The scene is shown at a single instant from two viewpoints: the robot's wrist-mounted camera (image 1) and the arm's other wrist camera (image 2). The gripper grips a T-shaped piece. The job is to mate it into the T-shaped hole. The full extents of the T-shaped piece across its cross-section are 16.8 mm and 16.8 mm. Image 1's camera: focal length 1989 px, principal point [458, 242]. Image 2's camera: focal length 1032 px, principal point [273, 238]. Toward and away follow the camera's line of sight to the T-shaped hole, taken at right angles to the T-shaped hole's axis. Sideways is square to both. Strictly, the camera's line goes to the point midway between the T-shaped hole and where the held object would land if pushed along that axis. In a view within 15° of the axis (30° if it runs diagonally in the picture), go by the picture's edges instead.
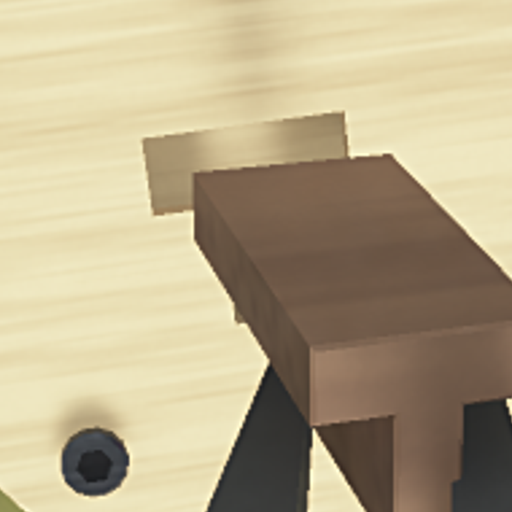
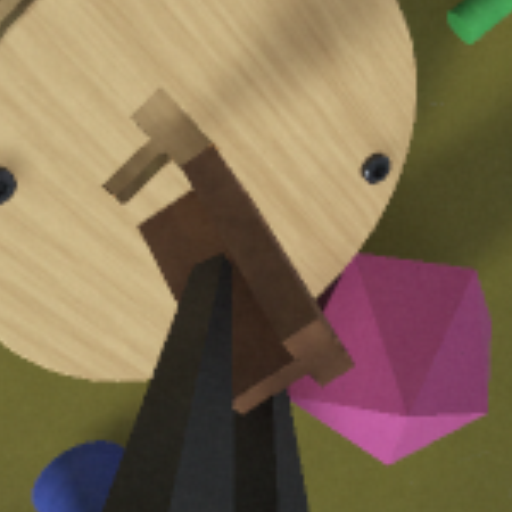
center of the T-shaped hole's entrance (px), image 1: [256, 223]
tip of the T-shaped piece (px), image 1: [292, 256]
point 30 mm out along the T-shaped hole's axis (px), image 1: [292, 307]
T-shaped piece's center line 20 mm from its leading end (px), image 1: [363, 353]
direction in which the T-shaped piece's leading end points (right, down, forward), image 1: [-0.34, -0.36, 0.87]
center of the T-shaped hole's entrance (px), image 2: [152, 157]
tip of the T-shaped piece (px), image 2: [188, 202]
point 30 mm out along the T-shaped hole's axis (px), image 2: [240, 255]
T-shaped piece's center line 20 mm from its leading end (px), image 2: [241, 295]
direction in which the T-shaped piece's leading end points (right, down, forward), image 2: [-0.43, -0.70, 0.57]
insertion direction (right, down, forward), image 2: [-0.50, -0.52, 0.69]
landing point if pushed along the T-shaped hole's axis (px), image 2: [156, 166]
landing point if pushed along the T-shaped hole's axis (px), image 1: [278, 226]
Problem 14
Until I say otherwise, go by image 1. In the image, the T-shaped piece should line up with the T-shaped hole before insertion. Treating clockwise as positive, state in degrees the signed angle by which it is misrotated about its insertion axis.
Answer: +5.0°
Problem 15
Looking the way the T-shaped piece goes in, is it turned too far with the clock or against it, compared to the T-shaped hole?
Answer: With it
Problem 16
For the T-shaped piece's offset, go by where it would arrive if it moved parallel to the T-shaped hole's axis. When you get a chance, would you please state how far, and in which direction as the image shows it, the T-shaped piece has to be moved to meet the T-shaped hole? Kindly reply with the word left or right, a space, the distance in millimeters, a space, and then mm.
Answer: left 2.0 mm
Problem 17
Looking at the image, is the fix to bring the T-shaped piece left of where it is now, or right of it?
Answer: The fix is to bring it left.
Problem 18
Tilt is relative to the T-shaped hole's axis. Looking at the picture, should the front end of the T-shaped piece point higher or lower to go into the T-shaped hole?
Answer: lower
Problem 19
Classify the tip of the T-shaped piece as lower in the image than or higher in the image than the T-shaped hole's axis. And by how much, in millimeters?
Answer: 0.4 mm lower
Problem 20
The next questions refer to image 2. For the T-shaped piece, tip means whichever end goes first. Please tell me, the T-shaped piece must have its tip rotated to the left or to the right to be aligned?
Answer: To the left.
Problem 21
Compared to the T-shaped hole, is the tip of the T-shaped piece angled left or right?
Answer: Right.
